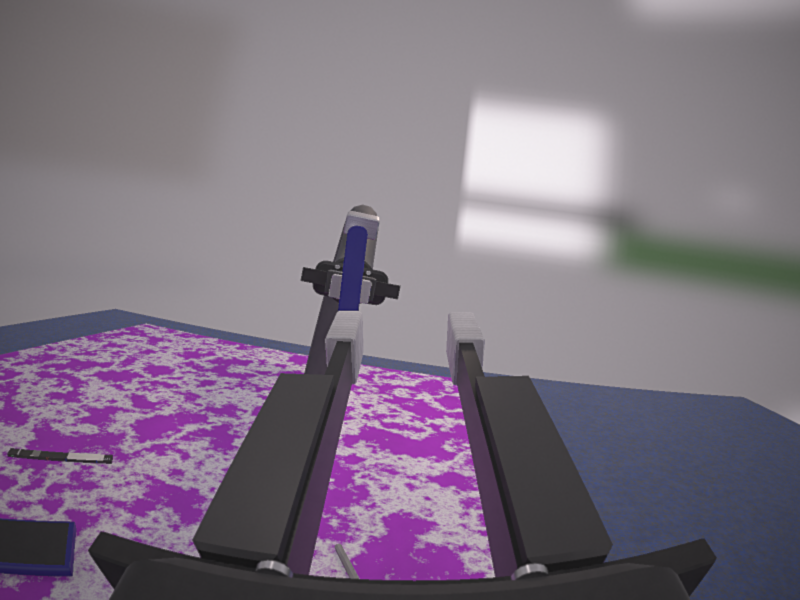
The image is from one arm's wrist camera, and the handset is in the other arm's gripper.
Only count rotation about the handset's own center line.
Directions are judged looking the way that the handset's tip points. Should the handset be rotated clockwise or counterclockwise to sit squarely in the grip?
Counterclockwise
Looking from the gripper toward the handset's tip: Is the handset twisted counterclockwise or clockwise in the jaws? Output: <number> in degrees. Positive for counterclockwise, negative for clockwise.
-4
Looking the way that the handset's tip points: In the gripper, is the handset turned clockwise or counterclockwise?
Clockwise
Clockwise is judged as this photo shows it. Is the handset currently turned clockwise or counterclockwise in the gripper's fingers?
Counterclockwise
